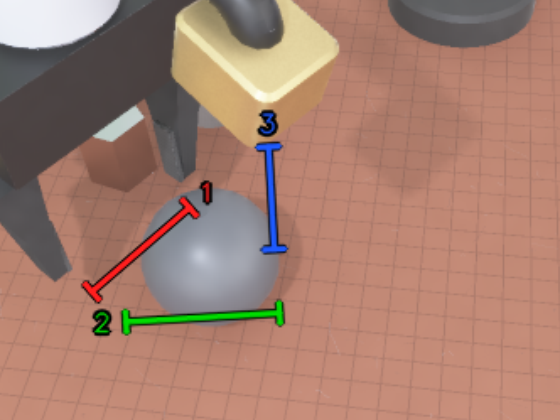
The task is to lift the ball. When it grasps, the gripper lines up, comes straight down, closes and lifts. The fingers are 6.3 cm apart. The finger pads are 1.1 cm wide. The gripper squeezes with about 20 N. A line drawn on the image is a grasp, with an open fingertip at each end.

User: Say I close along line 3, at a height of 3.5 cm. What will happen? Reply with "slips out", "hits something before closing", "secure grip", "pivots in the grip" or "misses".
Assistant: hits something before closing
